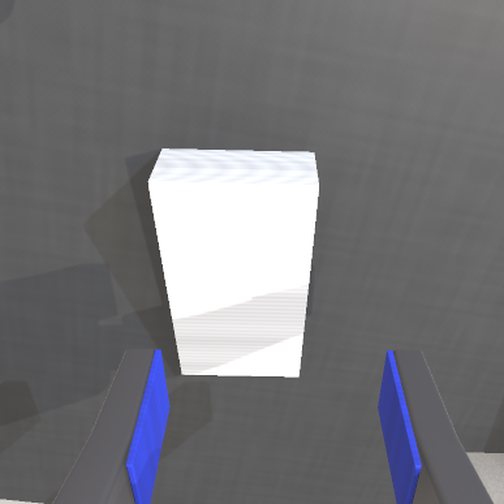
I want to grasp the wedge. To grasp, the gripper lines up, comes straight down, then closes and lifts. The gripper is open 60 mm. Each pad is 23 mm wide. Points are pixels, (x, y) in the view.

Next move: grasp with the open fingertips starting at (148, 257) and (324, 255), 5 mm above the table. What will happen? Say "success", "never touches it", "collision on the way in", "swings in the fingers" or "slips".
success
